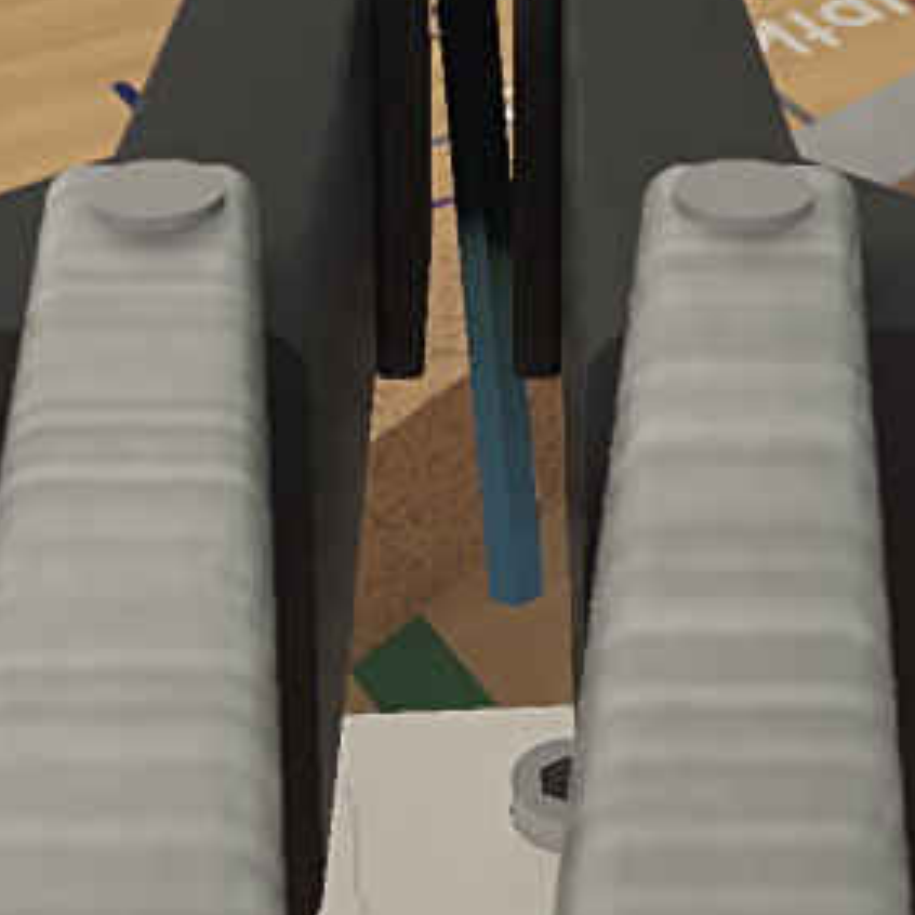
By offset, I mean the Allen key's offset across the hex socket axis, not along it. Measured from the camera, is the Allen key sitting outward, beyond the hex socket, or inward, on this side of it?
Outward
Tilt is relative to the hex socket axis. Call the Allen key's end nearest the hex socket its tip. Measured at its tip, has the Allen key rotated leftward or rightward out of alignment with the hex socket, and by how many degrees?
Rightward, 5°
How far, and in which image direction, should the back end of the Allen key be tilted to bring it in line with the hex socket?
5° to the right
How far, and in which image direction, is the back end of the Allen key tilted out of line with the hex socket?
5° to the left
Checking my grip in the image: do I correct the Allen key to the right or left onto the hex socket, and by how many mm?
Right, 3.2 mm
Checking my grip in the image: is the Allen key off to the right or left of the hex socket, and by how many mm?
Left, 3.2 mm
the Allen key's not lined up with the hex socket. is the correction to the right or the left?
to the right
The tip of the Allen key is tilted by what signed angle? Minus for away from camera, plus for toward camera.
+2°
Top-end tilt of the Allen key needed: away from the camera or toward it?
The top end needs tilting 2° toward the camera.
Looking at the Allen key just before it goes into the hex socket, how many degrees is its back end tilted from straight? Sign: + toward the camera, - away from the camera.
-2°
